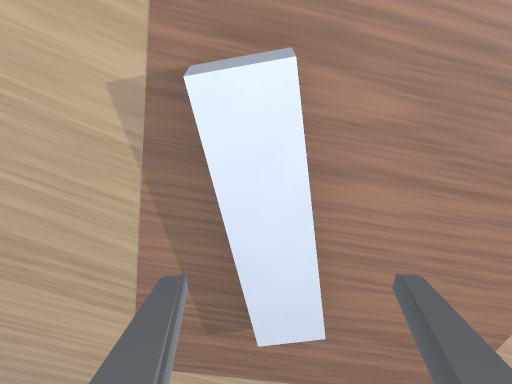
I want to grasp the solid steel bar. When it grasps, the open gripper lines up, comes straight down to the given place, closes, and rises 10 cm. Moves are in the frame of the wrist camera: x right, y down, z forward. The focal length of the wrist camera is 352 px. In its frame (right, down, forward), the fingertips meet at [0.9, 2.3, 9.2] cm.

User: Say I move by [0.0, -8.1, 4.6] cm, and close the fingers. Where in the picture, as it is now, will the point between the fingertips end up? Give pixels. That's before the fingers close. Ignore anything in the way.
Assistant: [278, 43]

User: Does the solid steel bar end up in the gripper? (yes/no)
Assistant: no

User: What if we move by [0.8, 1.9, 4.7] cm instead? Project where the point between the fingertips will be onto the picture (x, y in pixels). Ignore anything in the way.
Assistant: [299, 298]

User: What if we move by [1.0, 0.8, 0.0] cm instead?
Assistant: [329, 311]
